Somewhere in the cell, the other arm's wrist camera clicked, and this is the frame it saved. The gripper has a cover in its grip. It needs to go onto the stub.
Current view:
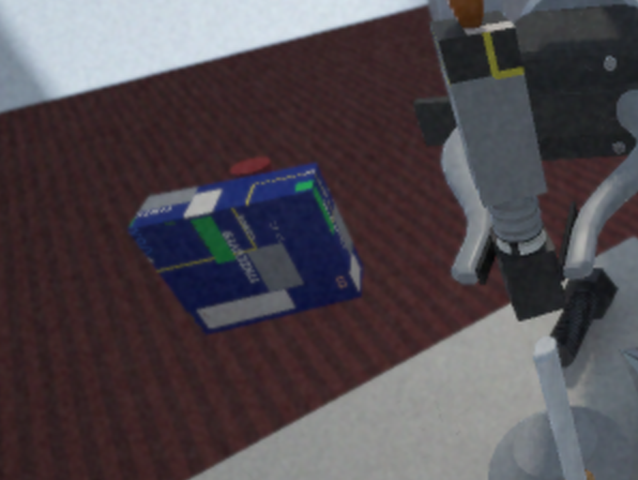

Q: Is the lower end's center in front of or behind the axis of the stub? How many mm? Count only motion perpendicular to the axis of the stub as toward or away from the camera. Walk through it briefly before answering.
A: Lower end at (534, 296), stub at (544, 349)
Gap along the axis ≈ 16.7 mm
Pushed straight on, it lands at (546, 342)
Its miss has a component of 6.1 px away from the viewer
Scale that way ≈ 2.32 px/mm
Offset = 6.1 / 2.32 = 2.6 mm
So: Behind, 2.6 mm

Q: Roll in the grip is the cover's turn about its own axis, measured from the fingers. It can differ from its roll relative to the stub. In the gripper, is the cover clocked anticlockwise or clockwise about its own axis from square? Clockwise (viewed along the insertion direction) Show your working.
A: Across its lower end, its midline runs from (510, 303) to (558, 289)
Square in the fingers, that would run from (510, 297) to (559, 295)
So it's rolled about 23° anticlockwise
So: Anticlockwise

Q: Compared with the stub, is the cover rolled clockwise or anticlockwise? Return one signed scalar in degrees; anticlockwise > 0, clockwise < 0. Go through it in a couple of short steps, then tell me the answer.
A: Across its lower end, its midline runs from (510, 303) to (558, 289)
Matched to the stub, that would run from (510, 297) to (559, 295)
So it's rolled about 23° anticlockwise
So: +23

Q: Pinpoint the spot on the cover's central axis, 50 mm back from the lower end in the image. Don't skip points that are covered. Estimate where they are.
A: (490, 110)

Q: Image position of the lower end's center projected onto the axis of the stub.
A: (533, 302)
